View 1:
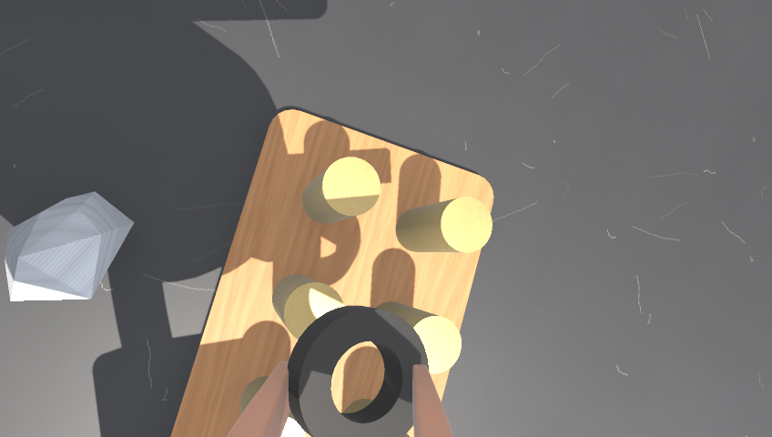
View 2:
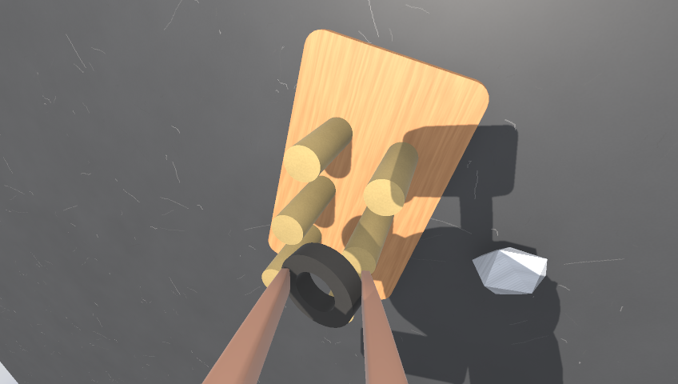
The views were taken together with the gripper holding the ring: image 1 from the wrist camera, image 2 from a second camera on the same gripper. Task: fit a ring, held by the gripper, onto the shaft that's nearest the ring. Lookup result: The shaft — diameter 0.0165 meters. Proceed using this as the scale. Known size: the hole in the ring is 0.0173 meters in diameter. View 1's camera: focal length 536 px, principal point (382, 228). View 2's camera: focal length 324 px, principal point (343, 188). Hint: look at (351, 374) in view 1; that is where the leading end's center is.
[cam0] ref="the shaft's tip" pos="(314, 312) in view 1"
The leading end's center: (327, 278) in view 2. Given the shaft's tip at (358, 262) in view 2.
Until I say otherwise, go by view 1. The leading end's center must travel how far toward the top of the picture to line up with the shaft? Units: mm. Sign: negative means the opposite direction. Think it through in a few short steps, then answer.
Leading end at (351, 374), shaft at (314, 312)
Gap along the axis ≈ 25.1 mm
Pushed straight on, it lands at (331, 353)
Its miss has a component of 41.5 px toward the bottom of the picture
Scale that way ≈ 3.71 px/mm
Offset = 41.5 / 3.71 = 11.2 mm
=> 11.2
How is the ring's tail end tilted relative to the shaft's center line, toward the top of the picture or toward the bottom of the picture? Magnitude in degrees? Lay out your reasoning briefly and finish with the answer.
Leading end at (351, 374)
10 mm back along its center line: (371, 383)
If it were straight, that would be at (361, 385)
The difference has a component of 0.4 px toward the top of the picture
At about 4.81 px/mm, that's 0.4 / 4.81 = 0.1 mm
Its tail end leans asin(0.1 / 10) = 1° that way, so its leading end points toward the bottom of the picture
=> 1° up
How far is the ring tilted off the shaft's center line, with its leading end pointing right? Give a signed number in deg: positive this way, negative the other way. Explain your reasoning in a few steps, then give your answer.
Leading end at (351, 374)
10 mm back along its center line: (371, 383)
If it were straight, that would be at (361, 385)
The difference has a component of 10.7 px right
At about 4.63 px/mm, that's 10.7 / 4.63 = 2.3 mm
Its tail end leans asin(2.3 / 10) = 13° that way, so its leading end points left
=> -13
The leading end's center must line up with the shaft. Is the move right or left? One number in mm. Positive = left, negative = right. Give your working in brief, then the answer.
Leading end at (351, 374), shaft at (314, 312)
Gap along the axis ≈ 25.1 mm
Pushed straight on, it lands at (331, 353)
Its miss has a component of 17.3 px right
Scale that way ≈ 3.66 px/mm
Offset = 17.3 / 3.66 = 4.7 mm
=> 4.7
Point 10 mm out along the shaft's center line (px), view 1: (320, 317)
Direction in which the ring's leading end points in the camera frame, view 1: [-0.48, 0.04, 0.87]
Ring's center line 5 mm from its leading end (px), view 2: (320, 286)
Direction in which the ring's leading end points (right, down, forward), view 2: [0.52, -0.40, 0.75]
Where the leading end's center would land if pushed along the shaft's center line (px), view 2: (347, 239)
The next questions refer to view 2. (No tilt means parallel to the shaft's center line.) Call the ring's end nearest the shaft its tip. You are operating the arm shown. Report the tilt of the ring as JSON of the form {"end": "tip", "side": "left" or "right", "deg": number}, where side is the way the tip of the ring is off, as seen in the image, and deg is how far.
{"end": "tip", "side": "right", "deg": 12}
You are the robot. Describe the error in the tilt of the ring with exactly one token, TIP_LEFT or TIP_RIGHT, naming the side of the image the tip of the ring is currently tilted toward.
TIP_RIGHT
